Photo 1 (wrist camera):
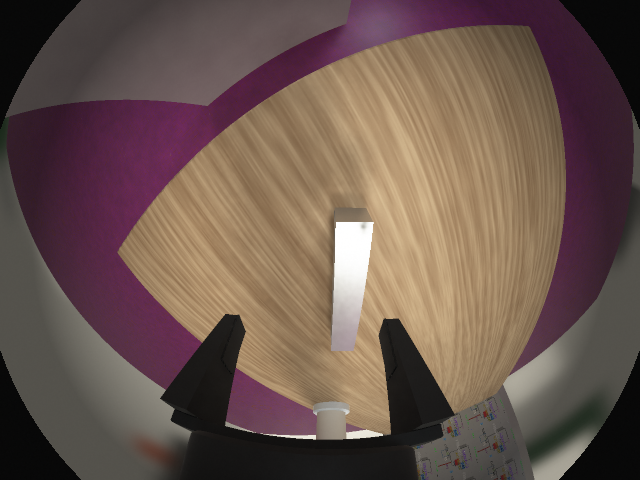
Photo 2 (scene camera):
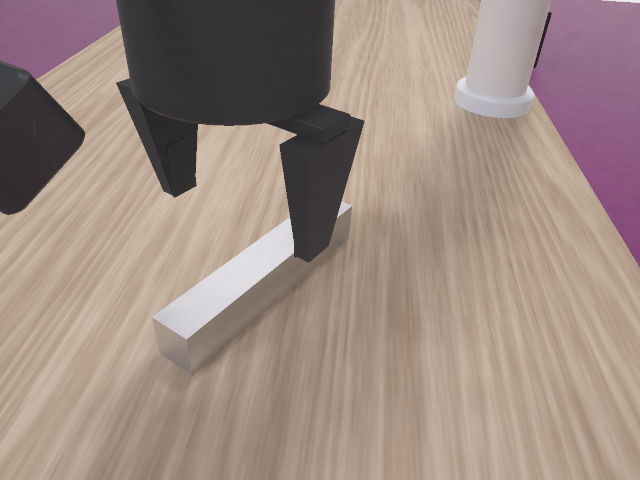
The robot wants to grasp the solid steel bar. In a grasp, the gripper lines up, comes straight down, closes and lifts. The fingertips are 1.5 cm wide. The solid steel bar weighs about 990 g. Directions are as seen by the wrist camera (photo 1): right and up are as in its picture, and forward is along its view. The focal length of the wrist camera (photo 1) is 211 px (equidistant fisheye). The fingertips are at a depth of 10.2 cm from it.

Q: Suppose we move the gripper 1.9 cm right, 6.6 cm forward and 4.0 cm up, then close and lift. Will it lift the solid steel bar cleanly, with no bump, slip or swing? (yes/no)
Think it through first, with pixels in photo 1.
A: Open fingertips: [292, 245] and [382, 246]
Their height above the table: 1.8 cm
Way in: clear.
The fingers overlap it by 1.2 cm from their tips.
Width at the pads: 2.7 cm
Once gripped, the pads press on it about 5° from head-on.
Weight: about 990 g
Center of mass: [346, 293], 5.5 cm horizontally from the middle of where it's gripped
That's more twist than the pads can resist.
Answer: no
